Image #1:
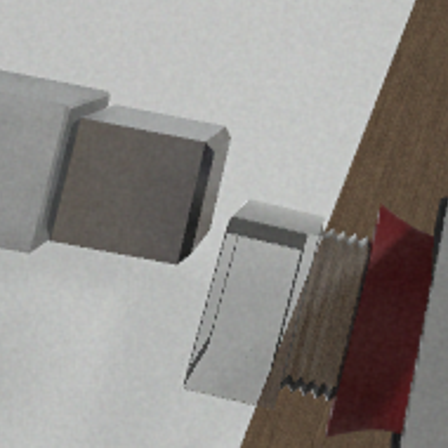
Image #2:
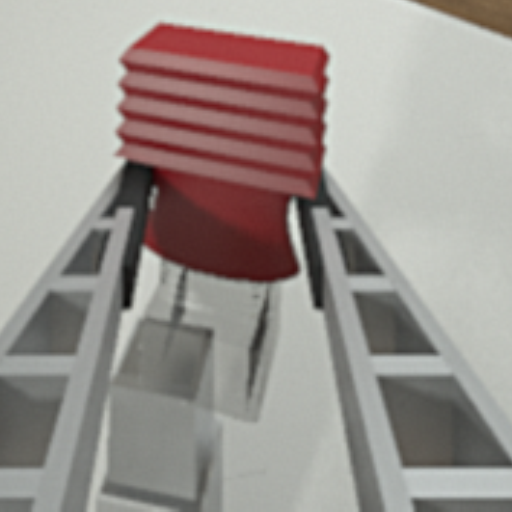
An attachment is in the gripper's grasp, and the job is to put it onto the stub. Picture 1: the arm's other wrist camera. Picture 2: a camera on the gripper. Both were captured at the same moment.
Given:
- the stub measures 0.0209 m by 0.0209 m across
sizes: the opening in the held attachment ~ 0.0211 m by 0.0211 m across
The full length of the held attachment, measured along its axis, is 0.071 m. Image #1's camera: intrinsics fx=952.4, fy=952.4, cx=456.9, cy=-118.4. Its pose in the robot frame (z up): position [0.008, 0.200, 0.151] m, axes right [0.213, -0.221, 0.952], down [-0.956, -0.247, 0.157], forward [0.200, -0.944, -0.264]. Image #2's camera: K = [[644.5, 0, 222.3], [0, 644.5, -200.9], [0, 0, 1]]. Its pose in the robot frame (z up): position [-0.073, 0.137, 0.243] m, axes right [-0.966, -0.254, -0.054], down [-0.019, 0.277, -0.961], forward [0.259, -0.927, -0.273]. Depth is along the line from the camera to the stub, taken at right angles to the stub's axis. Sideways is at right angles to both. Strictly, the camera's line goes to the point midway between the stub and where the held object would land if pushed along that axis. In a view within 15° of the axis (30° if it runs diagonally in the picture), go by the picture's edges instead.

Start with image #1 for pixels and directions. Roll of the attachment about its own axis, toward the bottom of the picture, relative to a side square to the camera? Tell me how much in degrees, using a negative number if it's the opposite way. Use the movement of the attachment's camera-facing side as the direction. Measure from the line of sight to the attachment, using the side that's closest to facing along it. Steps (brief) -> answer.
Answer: Across its leading end, its midline runs from [195, 367] to [240, 206]
Square to the camera, that would run from [193, 370] to [241, 206]
So it's rolled about 13° toward the bottom of the picture
So: 13

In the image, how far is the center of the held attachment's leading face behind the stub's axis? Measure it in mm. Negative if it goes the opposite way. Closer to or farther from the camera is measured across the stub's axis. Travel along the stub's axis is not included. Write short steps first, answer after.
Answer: Image #1: leading end at [218, 285], stub at [212, 192]
Image #2: leading end at [213, 356], stub at [164, 348]
Let g be the gap along the axis, d the offset away from image #1's camera, and s the offset downward in image #1
s ≈ 14.9 mm
In image #1 it looks 5.0 mm out along the axis: 0.99 g + 0.13 d - 0.01 s = 5.0
In image #2 it looks 11.3 mm across the axis (right is positive): 0.51 d + 0.86 s = 11.3
Solving: g = 5.6 mm, d = -3.0 mm
So: -3.0

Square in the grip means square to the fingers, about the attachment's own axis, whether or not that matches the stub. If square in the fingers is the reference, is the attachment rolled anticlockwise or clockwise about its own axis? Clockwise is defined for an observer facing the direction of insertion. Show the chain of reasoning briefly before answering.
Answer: Across its leading end, its midline runs from [195, 367] to [240, 206]
Square in the fingers, that would run from [200, 357] to [236, 212]
So it's rolled about 16° clockwise
So: Clockwise

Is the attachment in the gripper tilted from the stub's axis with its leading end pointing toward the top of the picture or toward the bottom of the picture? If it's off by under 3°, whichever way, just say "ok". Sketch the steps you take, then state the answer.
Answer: Leading end at [218, 285]
30 mm back along its center line: [385, 324]
If it were straight, that would be at [386, 317]
The difference has a component of 7.7 px toward the bottom of the picture
At about 6.26 px/mm, that's 7.7 / 6.26 = 1.2 mm
Its rear end leans asin(1.2 / 30) = 2° that way, so its leading end points toward the top of the picture
So: ok

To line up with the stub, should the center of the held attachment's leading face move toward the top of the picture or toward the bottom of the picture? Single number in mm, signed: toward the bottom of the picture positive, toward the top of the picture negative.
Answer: -14.9

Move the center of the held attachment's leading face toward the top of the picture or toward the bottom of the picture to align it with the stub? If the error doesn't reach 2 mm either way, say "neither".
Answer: Up

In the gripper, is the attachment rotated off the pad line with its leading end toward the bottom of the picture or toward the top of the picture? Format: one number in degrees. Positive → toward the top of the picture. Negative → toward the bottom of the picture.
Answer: 3

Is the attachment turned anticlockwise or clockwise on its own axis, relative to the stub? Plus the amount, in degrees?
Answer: 5° clockwise

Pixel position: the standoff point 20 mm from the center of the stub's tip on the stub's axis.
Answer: [319, 213]

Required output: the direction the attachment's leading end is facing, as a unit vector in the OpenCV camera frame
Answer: [-0.97, -0.25, -0.04]

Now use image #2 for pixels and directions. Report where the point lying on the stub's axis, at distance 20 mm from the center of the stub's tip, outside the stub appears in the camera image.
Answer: [165, 265]

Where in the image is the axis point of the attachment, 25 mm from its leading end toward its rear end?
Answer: [218, 247]

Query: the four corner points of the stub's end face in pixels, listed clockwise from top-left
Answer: [141, 316], [206, 326], [190, 385], [117, 372]

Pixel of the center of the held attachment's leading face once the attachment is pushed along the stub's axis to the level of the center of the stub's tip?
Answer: [213, 381]

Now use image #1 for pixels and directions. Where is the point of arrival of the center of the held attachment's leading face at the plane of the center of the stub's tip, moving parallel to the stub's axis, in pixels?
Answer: [187, 279]

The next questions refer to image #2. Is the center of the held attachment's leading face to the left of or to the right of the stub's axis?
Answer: Right

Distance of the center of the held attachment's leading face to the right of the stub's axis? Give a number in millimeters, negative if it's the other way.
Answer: 11.7
